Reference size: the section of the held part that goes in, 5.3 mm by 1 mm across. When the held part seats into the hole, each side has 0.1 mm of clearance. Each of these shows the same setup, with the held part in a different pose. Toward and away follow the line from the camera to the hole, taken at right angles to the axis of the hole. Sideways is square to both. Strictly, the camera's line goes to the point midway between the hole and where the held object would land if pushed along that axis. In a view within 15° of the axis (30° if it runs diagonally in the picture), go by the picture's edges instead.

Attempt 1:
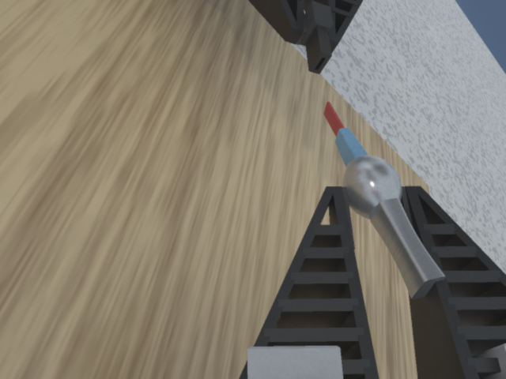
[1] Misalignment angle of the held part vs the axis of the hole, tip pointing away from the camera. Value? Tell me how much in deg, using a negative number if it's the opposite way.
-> 3
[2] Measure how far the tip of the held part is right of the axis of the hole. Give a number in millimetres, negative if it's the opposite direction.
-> 0.0
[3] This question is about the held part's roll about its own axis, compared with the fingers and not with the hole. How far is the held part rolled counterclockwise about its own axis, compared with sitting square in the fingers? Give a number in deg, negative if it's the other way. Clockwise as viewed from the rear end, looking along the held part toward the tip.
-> -4
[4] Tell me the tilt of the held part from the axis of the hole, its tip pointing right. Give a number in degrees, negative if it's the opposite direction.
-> -15
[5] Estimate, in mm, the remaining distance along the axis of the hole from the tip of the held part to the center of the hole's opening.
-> 18.8 mm

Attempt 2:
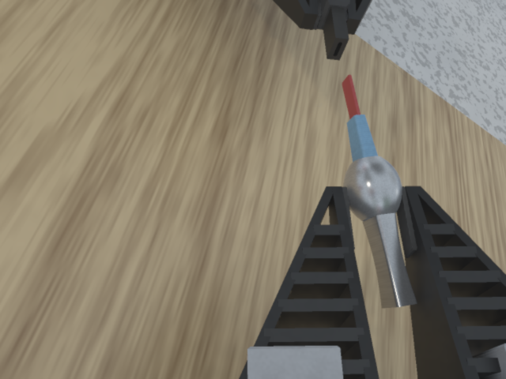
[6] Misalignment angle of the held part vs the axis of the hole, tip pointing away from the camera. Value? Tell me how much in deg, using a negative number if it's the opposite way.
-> -16
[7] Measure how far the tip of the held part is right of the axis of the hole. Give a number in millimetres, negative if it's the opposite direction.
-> 1.2
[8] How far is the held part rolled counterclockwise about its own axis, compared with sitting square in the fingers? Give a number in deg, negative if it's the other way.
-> -10
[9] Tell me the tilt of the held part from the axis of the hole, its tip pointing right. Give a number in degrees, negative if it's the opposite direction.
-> -4
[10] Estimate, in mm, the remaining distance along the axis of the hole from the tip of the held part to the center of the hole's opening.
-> 12.4 mm

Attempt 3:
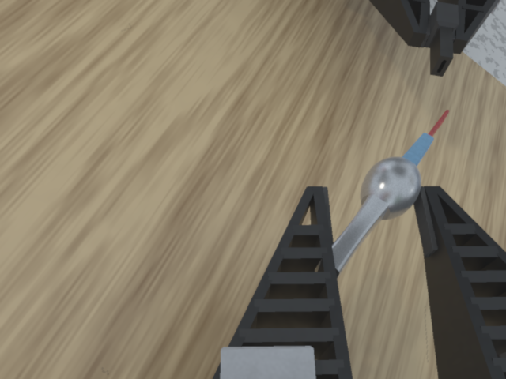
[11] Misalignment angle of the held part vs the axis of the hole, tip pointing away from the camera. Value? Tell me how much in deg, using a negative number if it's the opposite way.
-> 13
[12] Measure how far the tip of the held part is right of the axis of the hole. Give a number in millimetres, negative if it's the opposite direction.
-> 0.6
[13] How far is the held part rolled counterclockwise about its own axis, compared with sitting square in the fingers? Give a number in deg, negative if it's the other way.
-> 0
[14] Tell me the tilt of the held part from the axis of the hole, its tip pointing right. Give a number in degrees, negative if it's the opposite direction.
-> 25
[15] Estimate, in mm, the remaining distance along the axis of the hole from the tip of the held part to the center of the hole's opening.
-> 22.0 mm

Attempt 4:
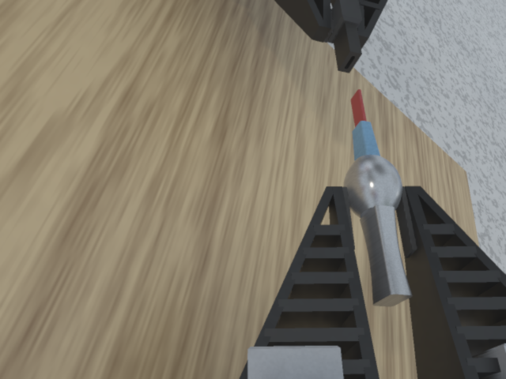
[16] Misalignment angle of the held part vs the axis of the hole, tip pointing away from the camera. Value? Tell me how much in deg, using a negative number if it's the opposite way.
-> 0
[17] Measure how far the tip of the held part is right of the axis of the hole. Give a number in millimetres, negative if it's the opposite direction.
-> 0.0
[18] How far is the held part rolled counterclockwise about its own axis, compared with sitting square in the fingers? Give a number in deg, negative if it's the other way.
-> -16
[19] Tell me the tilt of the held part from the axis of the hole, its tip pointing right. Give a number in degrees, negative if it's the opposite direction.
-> 0
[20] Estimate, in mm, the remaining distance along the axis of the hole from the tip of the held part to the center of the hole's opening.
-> 12.9 mm

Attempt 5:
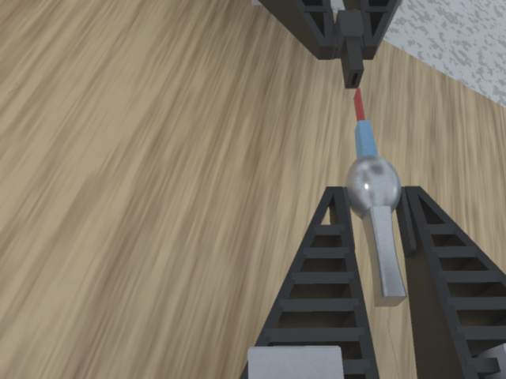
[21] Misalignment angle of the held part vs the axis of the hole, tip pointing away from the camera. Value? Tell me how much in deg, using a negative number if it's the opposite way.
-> 0
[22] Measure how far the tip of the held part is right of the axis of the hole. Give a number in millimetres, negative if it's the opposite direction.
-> 0.0
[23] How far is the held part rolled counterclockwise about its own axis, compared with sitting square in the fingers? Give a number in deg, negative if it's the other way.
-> 0
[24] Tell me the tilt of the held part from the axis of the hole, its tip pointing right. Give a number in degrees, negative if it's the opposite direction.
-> 0
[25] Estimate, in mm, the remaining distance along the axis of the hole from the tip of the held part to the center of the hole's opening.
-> 5.3 mm

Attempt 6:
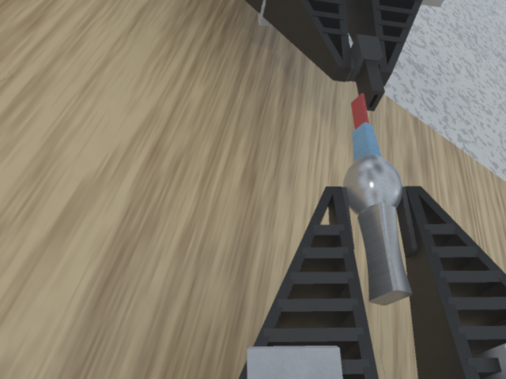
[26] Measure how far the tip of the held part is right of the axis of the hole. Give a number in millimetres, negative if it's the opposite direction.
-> -4.3
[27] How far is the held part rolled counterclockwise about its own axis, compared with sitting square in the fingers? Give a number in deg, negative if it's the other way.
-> -30
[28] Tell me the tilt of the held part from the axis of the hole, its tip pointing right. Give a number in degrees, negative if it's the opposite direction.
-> 2
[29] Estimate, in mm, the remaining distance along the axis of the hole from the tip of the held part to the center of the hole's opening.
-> 0.2 mm

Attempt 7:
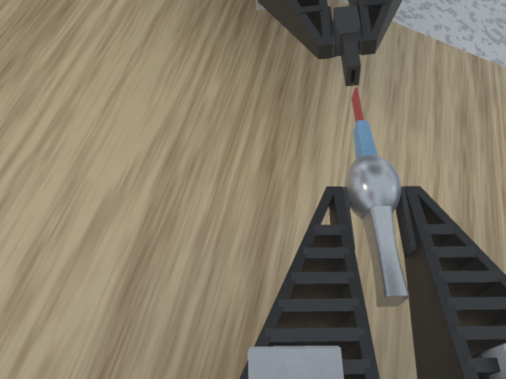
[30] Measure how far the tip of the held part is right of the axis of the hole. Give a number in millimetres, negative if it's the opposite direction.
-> -0.3
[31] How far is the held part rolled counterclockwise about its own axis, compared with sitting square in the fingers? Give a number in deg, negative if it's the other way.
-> 0
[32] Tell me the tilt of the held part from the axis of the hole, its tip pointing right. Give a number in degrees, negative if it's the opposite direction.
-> -1
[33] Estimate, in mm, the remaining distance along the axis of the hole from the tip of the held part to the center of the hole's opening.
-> 4.8 mm

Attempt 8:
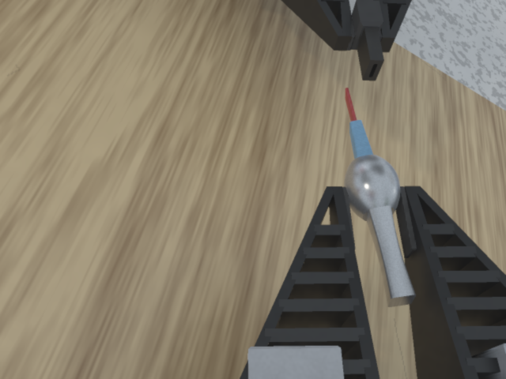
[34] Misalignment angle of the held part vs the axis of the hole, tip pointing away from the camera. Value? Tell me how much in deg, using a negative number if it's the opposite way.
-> -2
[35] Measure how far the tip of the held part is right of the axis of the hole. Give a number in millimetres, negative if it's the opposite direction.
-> -8.3
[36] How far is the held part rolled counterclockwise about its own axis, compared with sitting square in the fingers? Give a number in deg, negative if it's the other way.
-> 11
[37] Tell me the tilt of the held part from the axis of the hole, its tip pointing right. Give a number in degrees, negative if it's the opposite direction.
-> -5
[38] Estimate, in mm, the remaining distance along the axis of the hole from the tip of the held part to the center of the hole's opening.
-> 4.9 mm
